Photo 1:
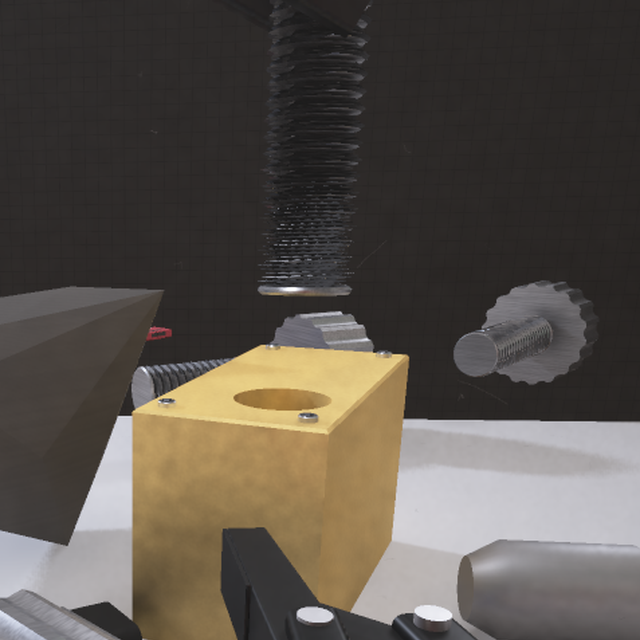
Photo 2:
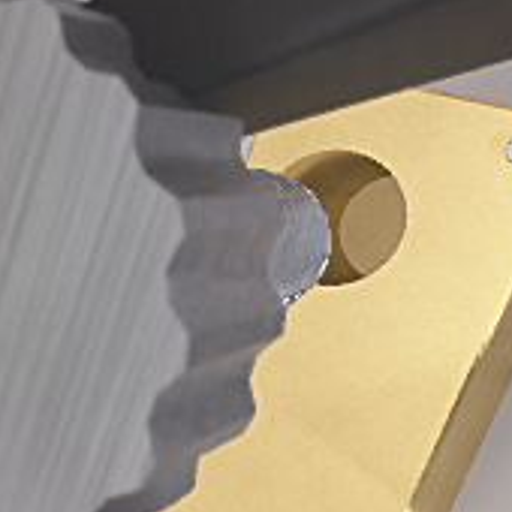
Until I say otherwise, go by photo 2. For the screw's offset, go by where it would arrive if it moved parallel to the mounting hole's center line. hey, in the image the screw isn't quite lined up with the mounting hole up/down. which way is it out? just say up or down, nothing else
down
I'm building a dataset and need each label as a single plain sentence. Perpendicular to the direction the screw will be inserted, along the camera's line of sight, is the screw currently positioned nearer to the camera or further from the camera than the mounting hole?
It is positioned further from the camera.
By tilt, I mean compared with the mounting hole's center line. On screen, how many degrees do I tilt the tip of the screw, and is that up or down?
4°, down
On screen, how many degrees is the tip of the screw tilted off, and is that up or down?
4°, up
